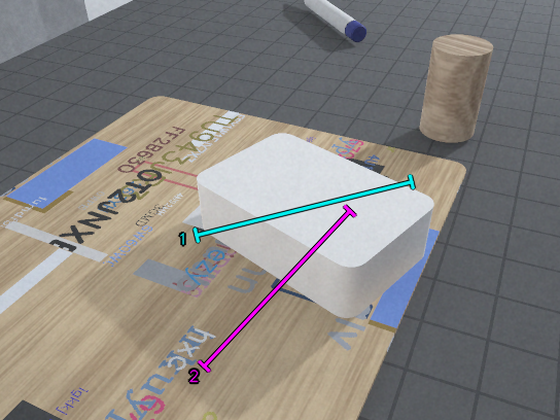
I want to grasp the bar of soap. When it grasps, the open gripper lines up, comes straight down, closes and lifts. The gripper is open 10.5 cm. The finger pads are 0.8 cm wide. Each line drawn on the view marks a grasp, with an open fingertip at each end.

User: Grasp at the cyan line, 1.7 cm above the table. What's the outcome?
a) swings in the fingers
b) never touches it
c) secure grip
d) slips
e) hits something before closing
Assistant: c
